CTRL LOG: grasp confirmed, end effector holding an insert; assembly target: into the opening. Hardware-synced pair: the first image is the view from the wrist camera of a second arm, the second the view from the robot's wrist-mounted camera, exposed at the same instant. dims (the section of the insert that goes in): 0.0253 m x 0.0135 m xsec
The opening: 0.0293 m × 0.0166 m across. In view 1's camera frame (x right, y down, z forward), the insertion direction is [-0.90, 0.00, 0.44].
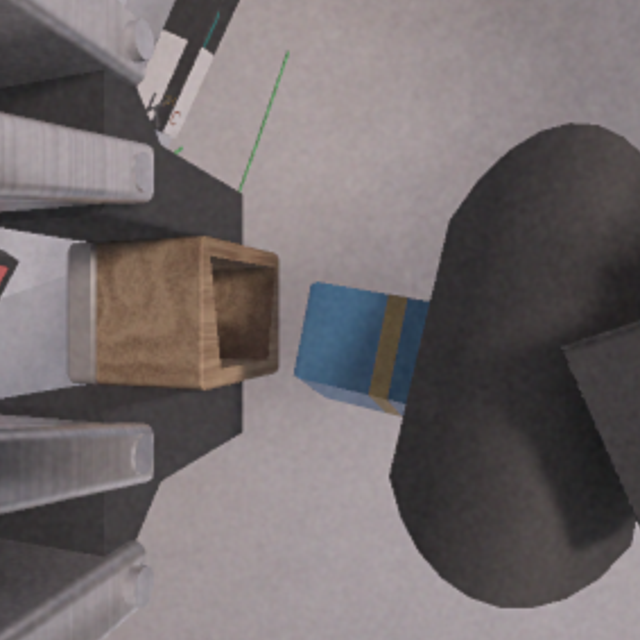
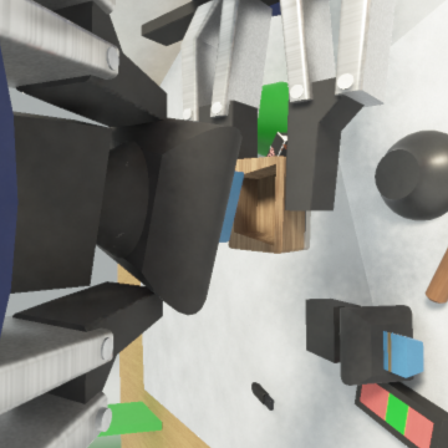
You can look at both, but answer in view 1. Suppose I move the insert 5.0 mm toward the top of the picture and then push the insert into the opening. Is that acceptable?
No. Swing the insert's rear end 11° toward the top of the picture, pivoting on its tip. Turn it 15° anticlockwise, as seen from its rear end. Then make that move, and push it straight in.
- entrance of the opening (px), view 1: (246, 313)
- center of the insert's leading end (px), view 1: (317, 345)
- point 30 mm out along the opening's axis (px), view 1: (440, 313)
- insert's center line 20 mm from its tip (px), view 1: (452, 374)
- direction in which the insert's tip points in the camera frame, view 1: [-0.88, -0.19, 0.43]
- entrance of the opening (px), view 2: (253, 204)
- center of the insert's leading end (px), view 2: (223, 202)
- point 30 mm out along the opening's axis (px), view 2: (204, 203)
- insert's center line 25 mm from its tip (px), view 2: (168, 201)
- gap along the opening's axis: 12.0 mm
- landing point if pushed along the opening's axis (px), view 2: (242, 203)
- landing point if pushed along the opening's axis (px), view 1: (245, 343)
